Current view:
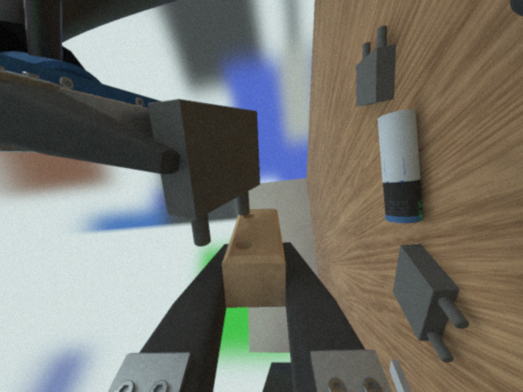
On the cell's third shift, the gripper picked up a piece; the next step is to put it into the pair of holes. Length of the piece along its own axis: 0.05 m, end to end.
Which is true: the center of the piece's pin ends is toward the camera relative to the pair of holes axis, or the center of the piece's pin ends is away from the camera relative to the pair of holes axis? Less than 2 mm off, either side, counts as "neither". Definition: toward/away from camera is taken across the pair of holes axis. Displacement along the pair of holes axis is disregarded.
toward
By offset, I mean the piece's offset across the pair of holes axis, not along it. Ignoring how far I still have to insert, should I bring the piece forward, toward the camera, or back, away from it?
I should bring it back.
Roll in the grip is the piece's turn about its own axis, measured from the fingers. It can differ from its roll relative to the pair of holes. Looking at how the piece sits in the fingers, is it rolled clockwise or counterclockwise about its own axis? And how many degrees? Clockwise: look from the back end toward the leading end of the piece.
clockwise, 1°
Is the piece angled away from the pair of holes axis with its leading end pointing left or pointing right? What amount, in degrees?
right, 1°
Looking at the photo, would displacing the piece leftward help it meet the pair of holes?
No
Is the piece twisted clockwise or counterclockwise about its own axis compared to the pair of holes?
clockwise
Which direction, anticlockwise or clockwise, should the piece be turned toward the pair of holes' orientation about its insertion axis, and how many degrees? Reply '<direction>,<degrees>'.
anticlockwise,24
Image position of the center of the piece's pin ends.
[226, 226]
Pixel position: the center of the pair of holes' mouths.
[247, 228]
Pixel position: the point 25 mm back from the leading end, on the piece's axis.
[220, 172]
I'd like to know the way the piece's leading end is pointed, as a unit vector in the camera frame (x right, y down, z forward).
[0.04, 0.96, 0.28]
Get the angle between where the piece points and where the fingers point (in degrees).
75°
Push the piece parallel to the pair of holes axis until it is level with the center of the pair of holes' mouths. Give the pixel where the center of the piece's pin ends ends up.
[227, 235]
